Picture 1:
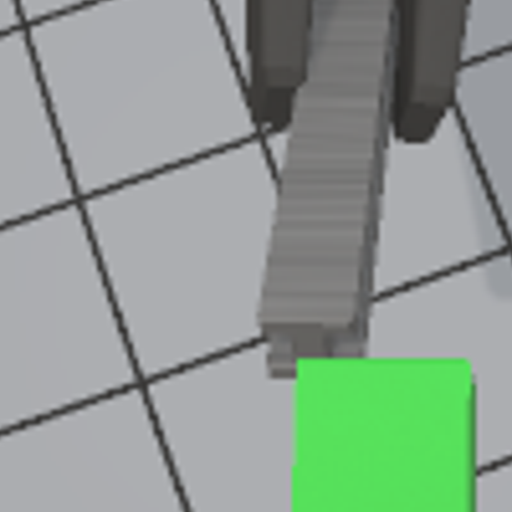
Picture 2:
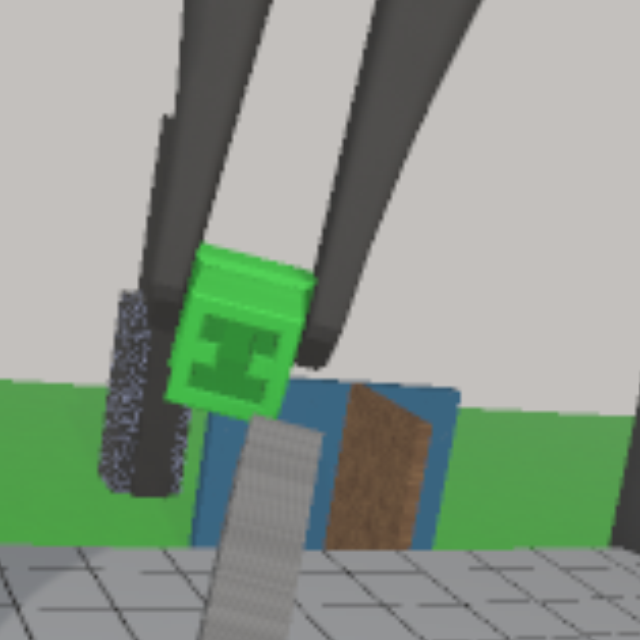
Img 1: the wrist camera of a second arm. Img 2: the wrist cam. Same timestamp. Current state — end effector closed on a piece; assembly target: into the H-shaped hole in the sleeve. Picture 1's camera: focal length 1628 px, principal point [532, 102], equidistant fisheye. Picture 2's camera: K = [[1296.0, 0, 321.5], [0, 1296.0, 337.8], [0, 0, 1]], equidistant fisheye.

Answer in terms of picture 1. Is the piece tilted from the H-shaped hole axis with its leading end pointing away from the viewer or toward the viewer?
Toward
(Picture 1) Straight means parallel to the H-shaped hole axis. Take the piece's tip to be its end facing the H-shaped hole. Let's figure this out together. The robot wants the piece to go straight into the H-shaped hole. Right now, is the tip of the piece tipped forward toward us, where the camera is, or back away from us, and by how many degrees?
Forward toward us, 30.1 degrees.
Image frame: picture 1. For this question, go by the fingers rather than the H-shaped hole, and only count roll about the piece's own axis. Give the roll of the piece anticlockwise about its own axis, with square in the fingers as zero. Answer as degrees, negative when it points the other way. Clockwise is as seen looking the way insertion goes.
-15.1
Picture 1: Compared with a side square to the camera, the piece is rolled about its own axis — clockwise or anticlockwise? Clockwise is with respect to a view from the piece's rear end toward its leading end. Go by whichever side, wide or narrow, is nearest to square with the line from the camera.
Clockwise
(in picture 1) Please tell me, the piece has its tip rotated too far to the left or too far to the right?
Too far to the left.
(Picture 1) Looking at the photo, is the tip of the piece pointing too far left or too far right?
It's pointing too far left.
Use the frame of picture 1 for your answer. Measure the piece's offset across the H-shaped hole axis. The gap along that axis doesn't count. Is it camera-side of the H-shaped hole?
No.
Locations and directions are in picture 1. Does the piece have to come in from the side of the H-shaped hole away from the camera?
Yes
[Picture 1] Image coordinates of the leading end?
[310, 352]
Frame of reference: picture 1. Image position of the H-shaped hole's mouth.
[390, 372]
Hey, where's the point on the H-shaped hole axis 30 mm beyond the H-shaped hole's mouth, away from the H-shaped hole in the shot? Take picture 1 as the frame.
[397, 89]
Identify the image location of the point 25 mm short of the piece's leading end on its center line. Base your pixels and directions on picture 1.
[332, 190]
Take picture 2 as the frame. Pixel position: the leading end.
[280, 443]
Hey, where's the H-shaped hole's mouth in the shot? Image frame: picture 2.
[233, 361]
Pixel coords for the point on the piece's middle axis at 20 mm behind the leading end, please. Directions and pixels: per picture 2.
[258, 552]
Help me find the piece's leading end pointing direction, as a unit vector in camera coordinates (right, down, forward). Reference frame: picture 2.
[0.12, -0.67, 0.73]
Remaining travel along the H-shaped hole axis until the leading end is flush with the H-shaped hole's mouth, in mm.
3.6 mm
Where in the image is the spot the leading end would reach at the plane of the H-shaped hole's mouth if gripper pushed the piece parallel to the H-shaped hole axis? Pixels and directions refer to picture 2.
[280, 435]
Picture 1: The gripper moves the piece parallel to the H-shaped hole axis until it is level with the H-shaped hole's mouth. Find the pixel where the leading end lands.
[309, 385]
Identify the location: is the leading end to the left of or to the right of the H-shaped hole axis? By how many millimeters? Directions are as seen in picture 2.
8.0 mm right
